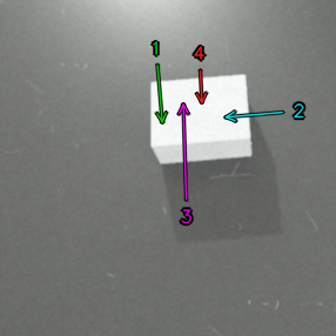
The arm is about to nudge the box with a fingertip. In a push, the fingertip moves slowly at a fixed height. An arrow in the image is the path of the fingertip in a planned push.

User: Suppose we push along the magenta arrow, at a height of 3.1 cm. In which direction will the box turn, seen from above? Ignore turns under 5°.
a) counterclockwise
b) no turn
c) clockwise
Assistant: c
